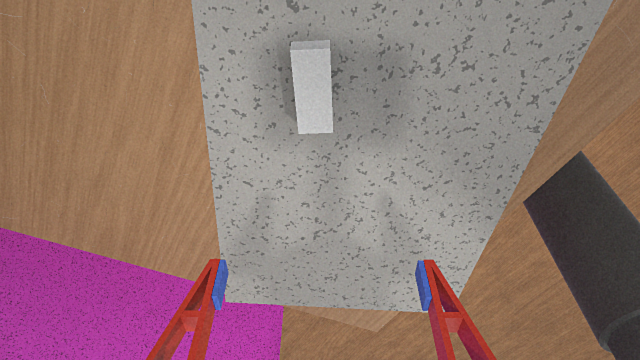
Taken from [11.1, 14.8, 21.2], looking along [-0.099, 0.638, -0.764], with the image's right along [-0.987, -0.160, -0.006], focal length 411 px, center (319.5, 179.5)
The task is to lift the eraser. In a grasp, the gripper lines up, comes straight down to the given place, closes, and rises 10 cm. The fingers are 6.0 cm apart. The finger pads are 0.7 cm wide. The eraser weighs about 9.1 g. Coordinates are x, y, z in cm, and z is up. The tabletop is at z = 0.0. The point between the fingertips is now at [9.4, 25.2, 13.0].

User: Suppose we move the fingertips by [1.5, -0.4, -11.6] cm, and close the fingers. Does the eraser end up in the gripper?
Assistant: No.

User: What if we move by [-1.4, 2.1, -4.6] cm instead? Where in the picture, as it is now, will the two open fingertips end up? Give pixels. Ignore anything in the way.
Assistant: [276, 215] and [412, 216]

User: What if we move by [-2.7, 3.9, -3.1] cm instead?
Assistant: [300, 270] and [435, 271]

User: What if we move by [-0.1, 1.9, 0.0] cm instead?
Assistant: [230, 300] and [402, 300]

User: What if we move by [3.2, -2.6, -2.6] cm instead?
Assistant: [141, 138] and [328, 139]

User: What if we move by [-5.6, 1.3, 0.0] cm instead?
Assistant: [388, 304] and [559, 305]

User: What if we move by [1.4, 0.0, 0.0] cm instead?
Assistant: [181, 261] and [372, 261]

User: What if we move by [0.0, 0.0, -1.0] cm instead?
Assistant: [232, 242] and [410, 242]
